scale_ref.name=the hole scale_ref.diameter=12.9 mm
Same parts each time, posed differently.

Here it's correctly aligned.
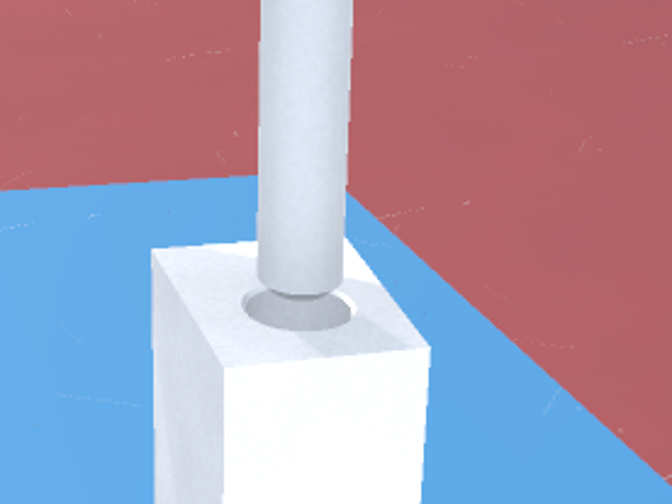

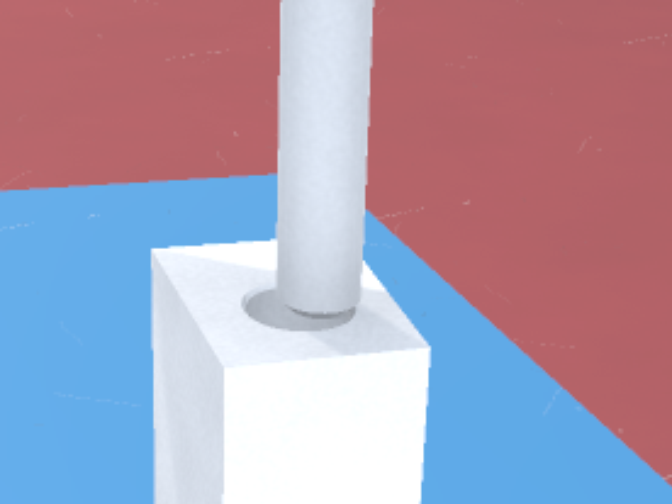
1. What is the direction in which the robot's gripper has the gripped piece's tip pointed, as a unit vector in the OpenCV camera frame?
[-0.15, 0.83, 0.54]

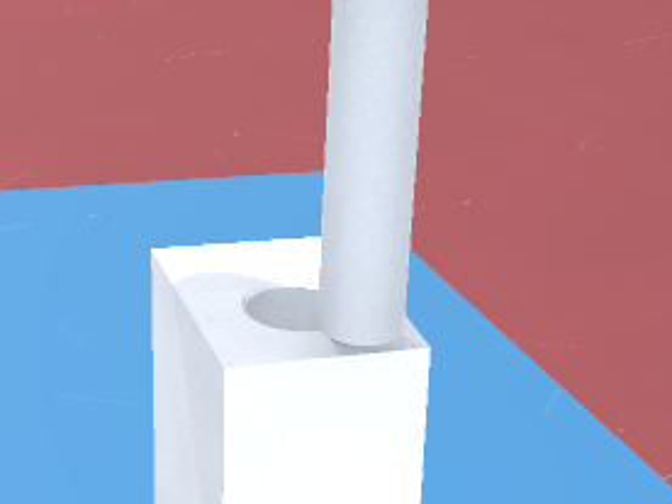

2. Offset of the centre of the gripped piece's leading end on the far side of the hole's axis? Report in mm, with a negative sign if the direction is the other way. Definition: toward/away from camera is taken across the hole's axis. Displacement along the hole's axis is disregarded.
-8.0

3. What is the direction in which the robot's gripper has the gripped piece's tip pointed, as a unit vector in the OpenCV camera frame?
[-0.16, 0.83, 0.54]

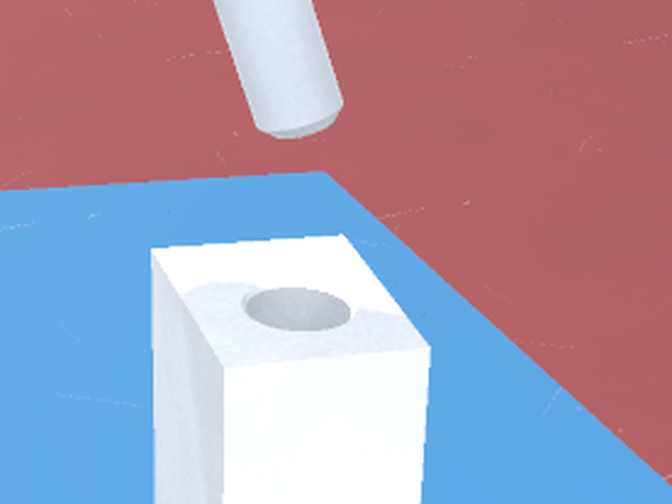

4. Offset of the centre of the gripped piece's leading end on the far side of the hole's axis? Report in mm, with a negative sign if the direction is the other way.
-4.0

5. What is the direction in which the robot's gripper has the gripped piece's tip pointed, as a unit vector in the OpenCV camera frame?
[0.19, 0.83, 0.52]

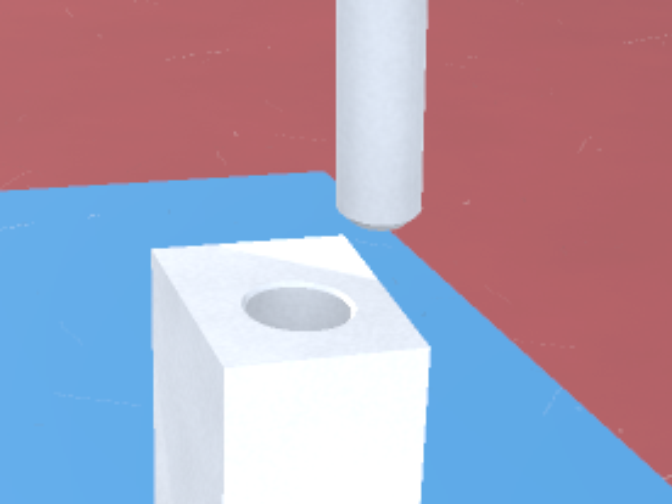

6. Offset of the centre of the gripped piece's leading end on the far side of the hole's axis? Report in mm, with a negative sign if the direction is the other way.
3.2

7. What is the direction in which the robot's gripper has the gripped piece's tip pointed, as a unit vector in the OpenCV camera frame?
[-0.13, 0.79, 0.60]

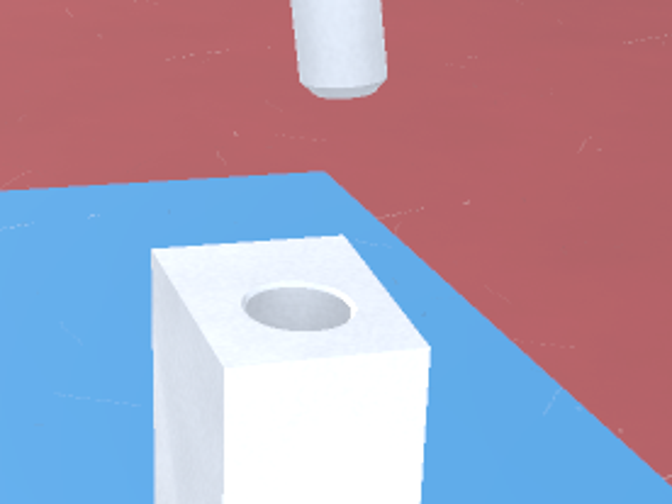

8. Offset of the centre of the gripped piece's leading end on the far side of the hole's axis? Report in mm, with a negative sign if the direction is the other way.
5.3

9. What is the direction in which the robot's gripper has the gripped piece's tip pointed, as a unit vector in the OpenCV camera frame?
[0.02, 0.90, 0.44]

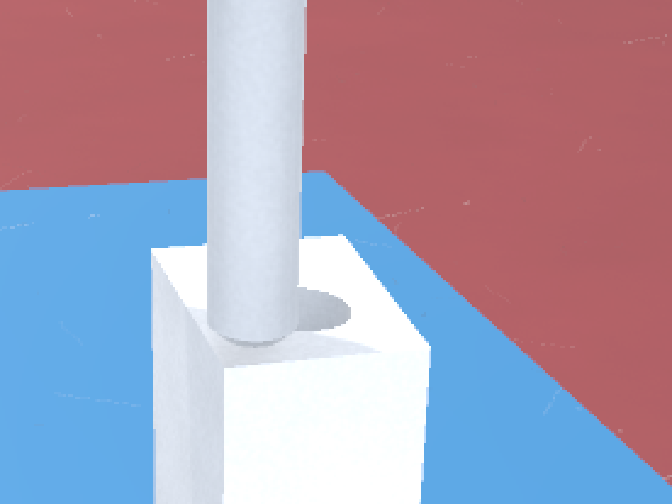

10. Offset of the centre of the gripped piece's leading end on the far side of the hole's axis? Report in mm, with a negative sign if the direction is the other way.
-14.2

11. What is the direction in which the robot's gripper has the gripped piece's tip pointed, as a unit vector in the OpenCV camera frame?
[-0.15, 0.83, 0.54]

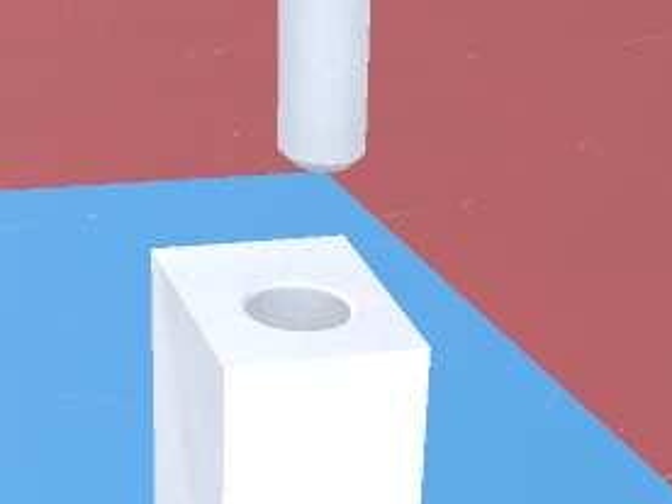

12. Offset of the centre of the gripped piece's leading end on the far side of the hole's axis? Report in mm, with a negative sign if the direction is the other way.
4.3

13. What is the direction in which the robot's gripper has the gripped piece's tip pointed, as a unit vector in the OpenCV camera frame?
[-0.14, 0.82, 0.55]
